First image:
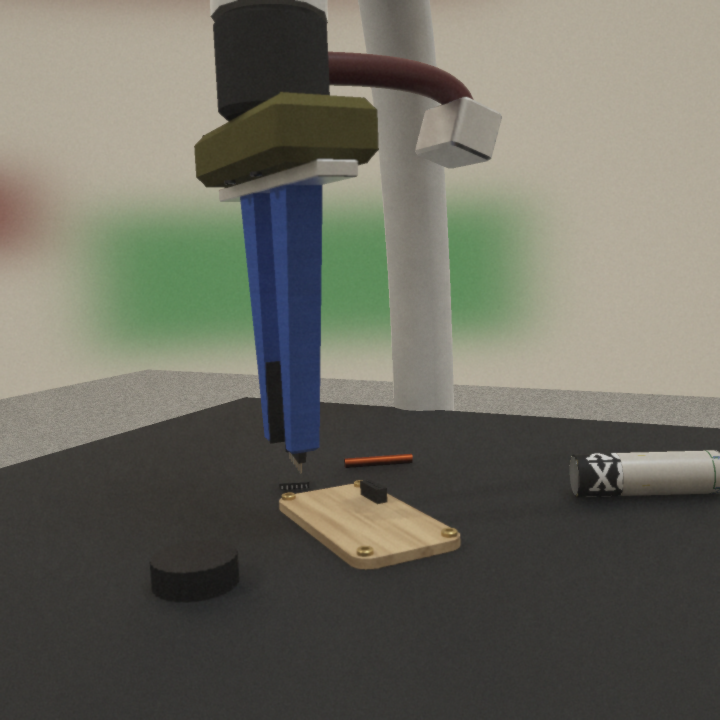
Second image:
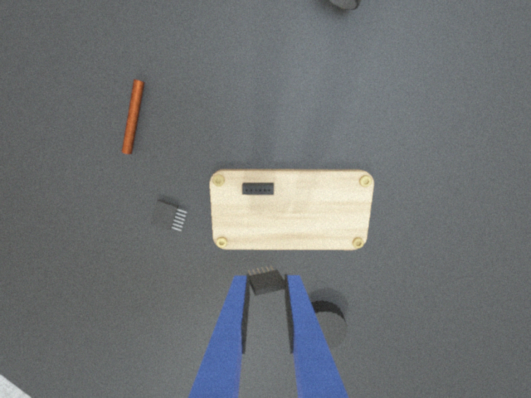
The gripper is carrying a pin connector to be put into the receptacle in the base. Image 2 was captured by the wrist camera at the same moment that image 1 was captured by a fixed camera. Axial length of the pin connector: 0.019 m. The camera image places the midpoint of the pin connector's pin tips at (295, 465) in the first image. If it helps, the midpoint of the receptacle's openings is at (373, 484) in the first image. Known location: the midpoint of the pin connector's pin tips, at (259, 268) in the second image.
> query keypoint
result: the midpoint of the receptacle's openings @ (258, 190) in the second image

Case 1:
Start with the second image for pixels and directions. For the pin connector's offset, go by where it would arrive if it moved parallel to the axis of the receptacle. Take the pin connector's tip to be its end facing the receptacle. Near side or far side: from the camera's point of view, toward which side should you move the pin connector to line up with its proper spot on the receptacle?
Near side
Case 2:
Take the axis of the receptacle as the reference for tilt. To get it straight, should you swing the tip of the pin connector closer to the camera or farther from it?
farther
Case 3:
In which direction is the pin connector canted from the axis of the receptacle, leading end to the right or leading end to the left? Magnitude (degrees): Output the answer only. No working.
Left, 19.2°
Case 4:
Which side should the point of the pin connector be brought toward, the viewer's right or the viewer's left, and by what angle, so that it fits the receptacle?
The viewer's right, 19.2°
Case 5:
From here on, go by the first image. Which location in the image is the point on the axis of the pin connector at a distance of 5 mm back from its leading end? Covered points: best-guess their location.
(295, 456)
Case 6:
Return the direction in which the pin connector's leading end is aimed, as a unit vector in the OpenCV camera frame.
[-0.05, 0.89, 0.44]
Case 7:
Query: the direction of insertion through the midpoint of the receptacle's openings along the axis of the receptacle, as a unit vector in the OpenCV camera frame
[0.04, 0.99, 0.13]
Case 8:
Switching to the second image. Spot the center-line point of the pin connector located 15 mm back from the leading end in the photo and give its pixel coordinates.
(268, 285)
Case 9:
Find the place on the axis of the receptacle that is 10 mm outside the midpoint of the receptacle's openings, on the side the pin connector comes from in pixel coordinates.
(257, 195)
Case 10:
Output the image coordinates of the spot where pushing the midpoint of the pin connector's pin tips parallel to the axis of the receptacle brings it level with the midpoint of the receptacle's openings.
(260, 254)
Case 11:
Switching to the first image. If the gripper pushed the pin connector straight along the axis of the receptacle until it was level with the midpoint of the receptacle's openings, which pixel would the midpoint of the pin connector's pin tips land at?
(296, 498)
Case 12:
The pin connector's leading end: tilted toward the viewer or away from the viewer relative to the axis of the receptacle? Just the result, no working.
Away
